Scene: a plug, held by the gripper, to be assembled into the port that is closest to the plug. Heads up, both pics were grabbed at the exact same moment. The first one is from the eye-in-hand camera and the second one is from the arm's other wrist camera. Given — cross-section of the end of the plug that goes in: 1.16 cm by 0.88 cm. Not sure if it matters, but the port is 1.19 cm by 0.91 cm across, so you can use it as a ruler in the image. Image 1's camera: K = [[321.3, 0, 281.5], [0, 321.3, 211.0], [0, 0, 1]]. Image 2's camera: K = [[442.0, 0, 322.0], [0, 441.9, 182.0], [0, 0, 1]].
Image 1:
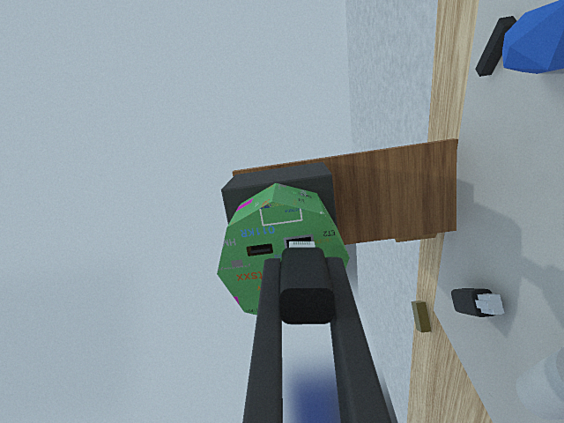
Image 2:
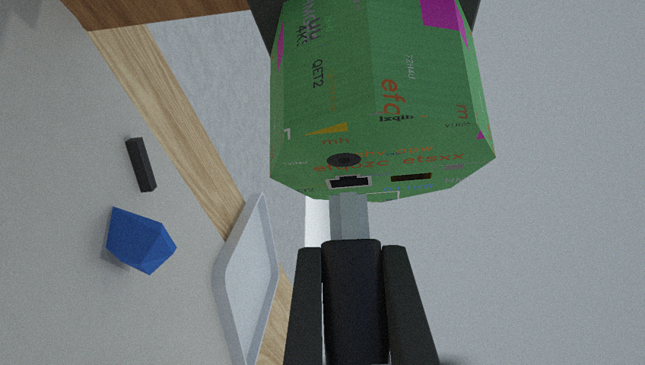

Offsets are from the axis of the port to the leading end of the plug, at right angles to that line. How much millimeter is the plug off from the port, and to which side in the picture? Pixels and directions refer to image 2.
0.9 mm to the left
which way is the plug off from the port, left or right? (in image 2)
left
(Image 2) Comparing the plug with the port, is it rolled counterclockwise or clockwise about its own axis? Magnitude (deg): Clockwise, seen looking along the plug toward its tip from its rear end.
Clockwise, 7°
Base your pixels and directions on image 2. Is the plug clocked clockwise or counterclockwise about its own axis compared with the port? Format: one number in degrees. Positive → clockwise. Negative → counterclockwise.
7
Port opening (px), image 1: (299, 244)
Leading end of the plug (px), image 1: (301, 247)
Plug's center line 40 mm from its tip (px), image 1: (305, 292)
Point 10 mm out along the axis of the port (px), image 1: (300, 253)
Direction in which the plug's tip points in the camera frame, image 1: [0.02, -0.28, 0.96]
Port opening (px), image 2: (349, 182)
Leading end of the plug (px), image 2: (347, 197)
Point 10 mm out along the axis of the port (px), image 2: (351, 212)
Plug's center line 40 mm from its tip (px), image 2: (355, 331)
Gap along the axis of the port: 4.8 mm
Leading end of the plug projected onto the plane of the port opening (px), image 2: (346, 183)
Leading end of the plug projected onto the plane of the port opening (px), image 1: (301, 244)
